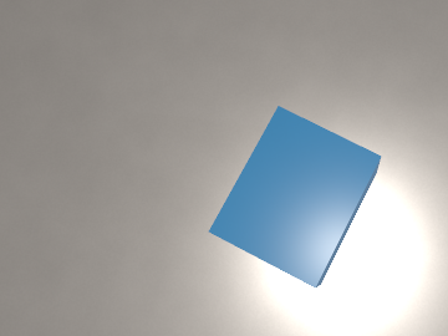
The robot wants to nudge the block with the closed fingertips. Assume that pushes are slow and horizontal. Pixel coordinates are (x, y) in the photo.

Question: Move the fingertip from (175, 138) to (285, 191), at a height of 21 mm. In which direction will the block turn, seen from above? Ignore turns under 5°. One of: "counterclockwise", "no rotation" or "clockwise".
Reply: no rotation
